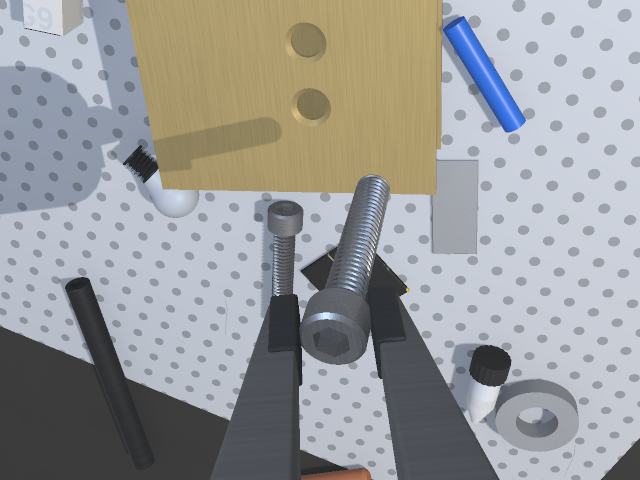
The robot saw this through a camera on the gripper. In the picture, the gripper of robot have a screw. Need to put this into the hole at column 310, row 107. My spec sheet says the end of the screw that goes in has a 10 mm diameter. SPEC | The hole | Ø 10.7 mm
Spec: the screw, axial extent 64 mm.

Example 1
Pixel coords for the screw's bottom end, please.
[373, 188]
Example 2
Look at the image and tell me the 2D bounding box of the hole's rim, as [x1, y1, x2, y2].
[295, 93, 325, 121]
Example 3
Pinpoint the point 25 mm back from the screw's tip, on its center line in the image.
[359, 239]
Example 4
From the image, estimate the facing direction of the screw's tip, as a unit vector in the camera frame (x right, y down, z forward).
[0.20, -0.58, 0.79]
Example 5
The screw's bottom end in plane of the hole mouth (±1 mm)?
no
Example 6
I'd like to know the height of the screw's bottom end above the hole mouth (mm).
55 mm
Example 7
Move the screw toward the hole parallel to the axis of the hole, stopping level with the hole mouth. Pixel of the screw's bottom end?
[392, 113]
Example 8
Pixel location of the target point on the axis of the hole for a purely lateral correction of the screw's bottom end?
[275, 180]
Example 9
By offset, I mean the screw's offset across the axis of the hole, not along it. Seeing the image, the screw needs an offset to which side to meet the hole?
The left
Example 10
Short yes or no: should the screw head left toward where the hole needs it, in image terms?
Yes
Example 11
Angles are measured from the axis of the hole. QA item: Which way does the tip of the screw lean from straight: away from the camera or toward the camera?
The tip leans 4° toward the camera.
